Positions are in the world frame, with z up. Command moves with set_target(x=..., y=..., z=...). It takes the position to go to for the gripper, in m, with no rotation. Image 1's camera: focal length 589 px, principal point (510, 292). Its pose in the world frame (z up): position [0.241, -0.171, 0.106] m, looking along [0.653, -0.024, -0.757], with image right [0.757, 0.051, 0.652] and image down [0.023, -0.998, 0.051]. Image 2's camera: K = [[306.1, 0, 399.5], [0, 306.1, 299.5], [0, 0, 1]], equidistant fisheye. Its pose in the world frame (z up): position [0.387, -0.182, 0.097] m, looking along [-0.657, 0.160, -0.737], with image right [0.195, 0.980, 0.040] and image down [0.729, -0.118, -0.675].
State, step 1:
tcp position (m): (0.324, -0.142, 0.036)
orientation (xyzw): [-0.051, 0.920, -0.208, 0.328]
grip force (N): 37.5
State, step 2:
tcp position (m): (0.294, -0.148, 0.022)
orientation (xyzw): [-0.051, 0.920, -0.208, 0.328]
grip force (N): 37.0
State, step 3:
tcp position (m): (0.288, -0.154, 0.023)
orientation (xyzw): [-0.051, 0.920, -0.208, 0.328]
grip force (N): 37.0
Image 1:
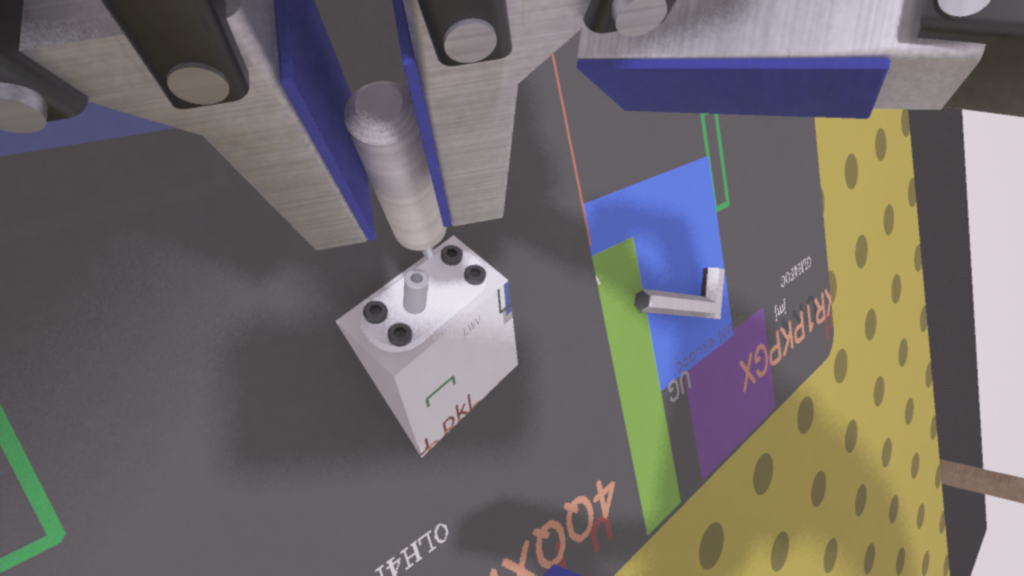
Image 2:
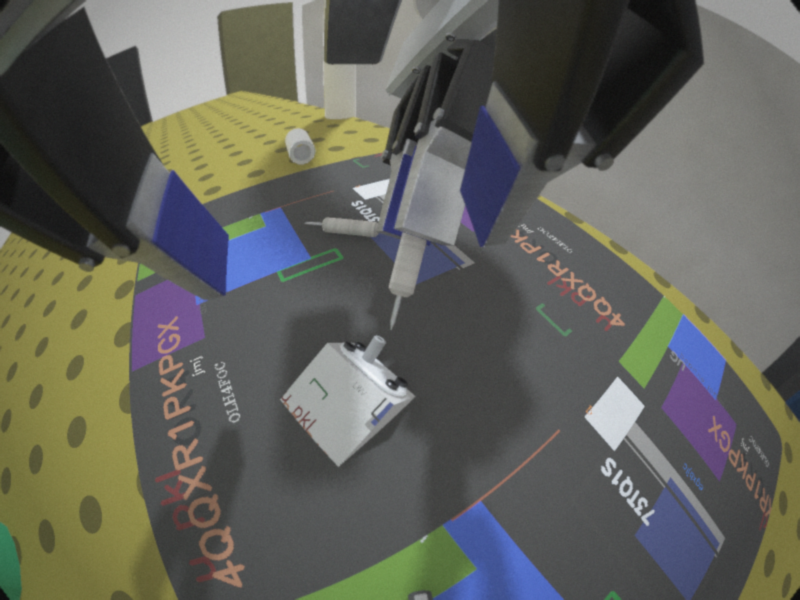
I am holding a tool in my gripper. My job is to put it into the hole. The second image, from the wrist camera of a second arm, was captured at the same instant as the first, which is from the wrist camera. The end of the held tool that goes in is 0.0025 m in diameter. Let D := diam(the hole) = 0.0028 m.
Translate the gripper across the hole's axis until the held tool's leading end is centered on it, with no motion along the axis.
set_target(x=0.285, y=-0.155, z=0.022)
